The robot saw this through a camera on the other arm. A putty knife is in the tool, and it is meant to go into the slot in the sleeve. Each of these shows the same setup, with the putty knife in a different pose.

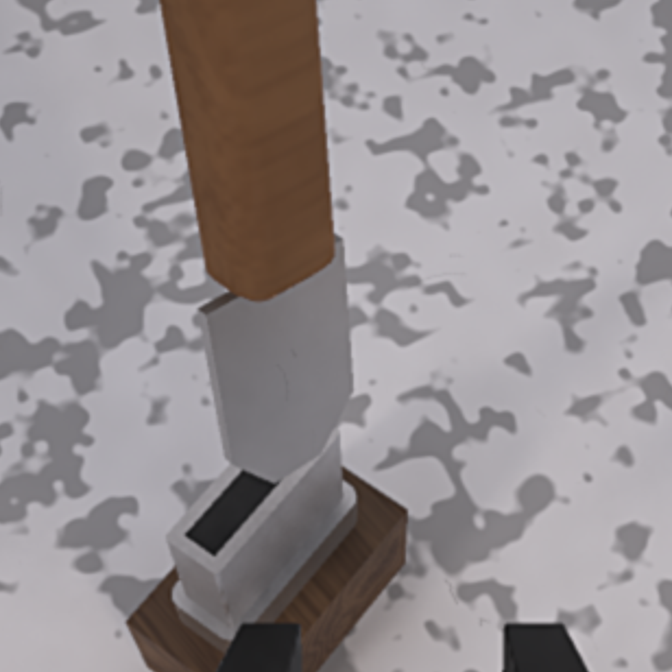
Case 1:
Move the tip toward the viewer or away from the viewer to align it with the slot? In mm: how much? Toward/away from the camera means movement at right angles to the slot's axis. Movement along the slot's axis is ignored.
2.4 mm away
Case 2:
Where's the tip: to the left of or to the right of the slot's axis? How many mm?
6.0 mm right

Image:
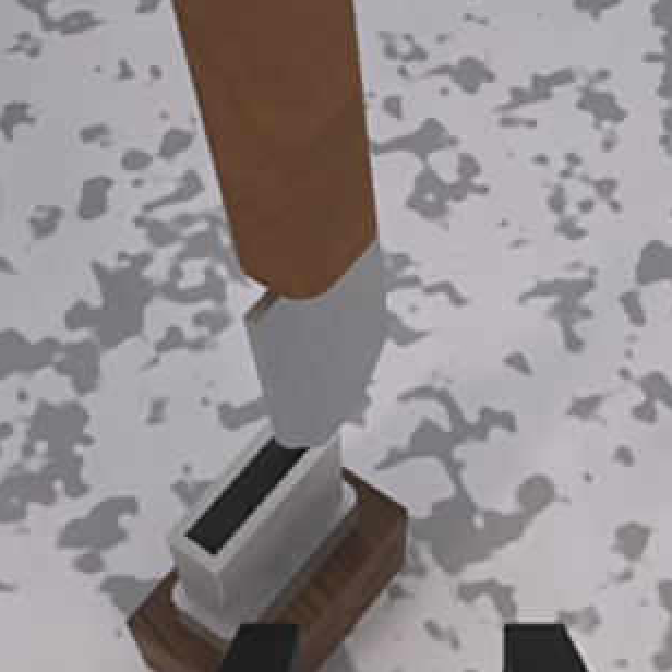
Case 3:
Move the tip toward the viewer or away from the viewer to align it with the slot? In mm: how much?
3.0 mm away
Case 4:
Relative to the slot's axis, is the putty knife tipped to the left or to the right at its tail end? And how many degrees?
4 degrees left
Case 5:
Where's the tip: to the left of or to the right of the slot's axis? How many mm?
12.3 mm right

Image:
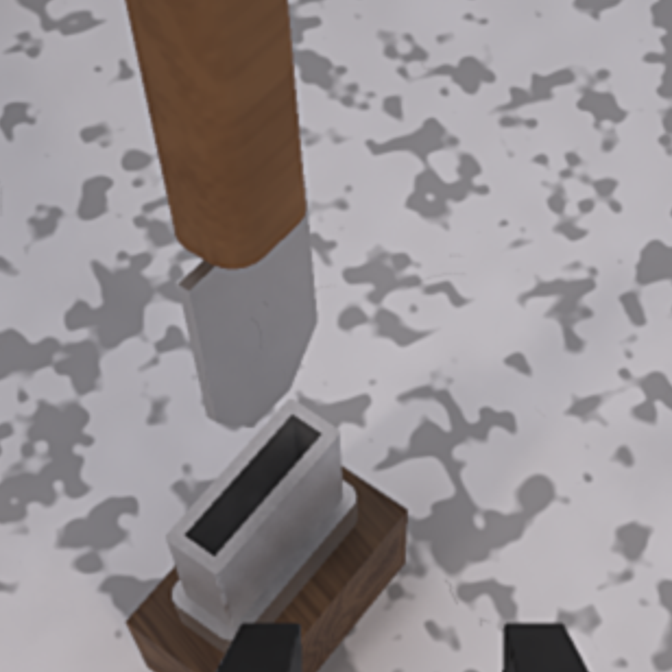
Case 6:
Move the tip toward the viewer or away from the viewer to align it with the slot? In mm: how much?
4.5 mm toward
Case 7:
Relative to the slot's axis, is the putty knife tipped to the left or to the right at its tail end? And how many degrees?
0 degrees
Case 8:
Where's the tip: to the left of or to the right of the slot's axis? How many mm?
3.7 mm right

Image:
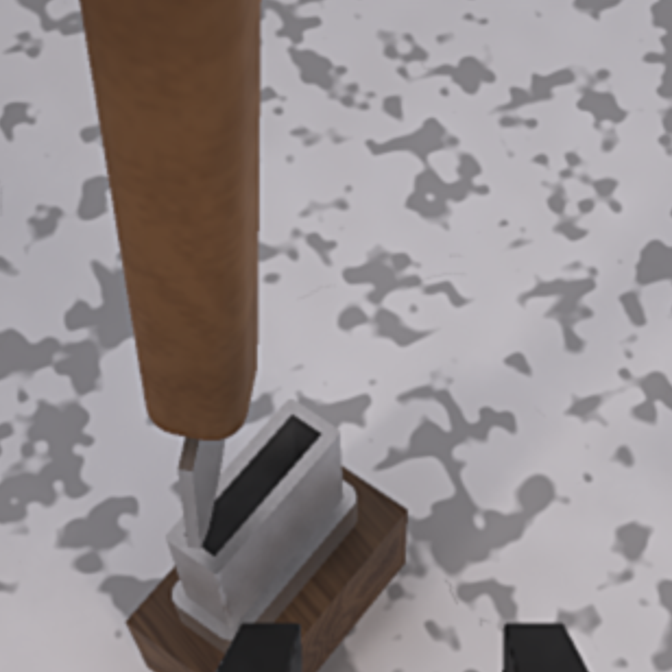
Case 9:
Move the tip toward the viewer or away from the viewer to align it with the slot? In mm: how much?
3.0 mm away
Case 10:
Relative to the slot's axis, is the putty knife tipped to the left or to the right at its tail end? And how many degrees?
4 degrees right
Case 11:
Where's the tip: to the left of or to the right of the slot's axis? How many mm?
6.4 mm left

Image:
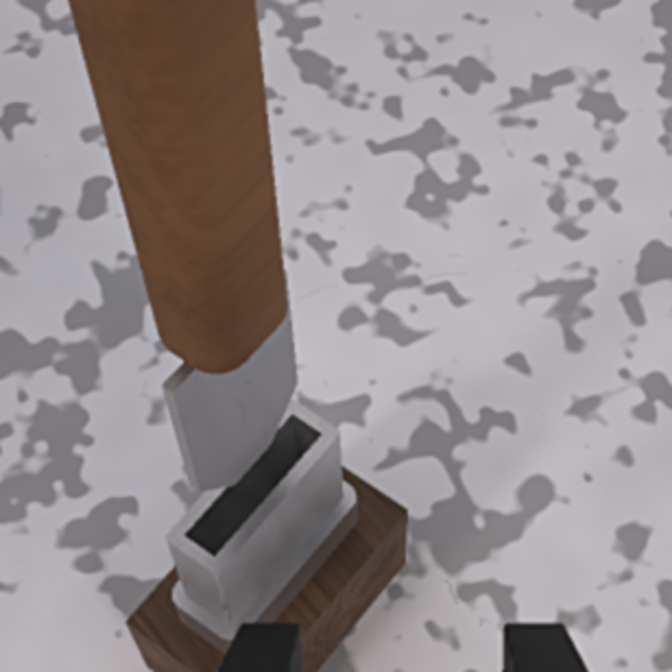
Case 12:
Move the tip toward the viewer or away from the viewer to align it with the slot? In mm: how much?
0.0 mm
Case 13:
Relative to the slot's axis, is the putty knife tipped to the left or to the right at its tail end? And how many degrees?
0 degrees
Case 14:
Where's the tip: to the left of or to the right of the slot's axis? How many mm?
0.0 mm

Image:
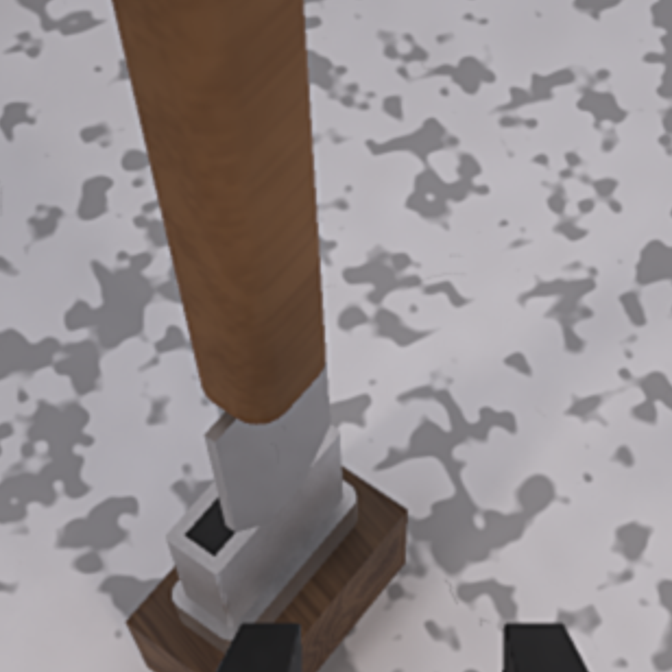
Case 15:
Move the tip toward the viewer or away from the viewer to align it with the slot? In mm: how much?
3.6 mm away
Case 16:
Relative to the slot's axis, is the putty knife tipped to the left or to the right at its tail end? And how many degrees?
0 degrees
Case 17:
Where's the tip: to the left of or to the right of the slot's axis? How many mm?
3.6 mm right

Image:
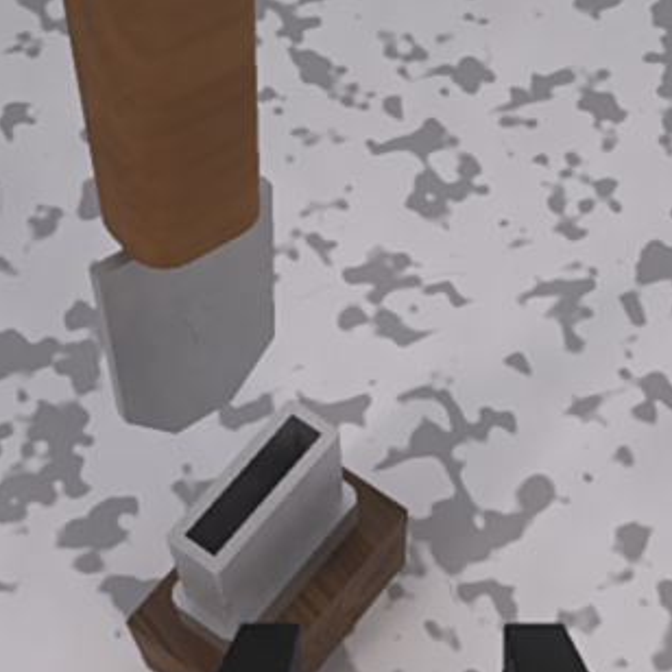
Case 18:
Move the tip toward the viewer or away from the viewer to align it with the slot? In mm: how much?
4.8 mm away
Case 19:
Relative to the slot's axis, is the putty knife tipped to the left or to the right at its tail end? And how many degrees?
4 degrees right
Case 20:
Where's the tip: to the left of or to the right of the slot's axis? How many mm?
4.7 mm left

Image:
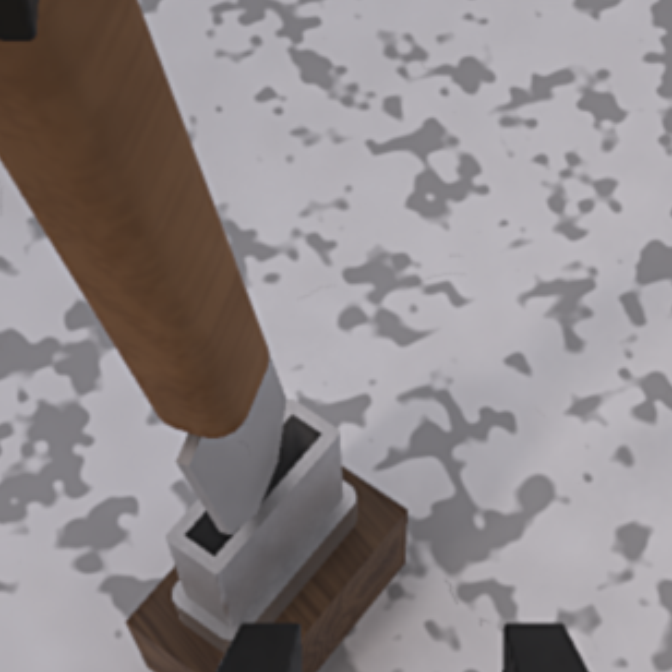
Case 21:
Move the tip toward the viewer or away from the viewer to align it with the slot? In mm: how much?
1.6 mm away
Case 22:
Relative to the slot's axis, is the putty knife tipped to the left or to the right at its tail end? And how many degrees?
7 degrees left
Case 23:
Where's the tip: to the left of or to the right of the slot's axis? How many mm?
1.3 mm right
